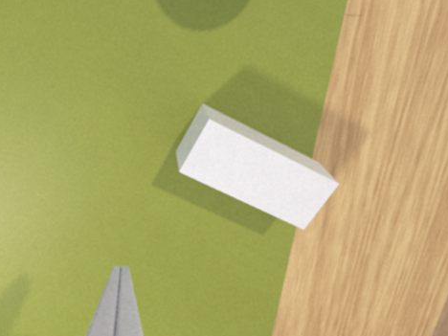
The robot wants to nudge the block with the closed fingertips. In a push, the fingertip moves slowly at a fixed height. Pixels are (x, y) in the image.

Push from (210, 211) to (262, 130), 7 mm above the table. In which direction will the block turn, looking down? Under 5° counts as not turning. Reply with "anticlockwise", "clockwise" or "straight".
clockwise
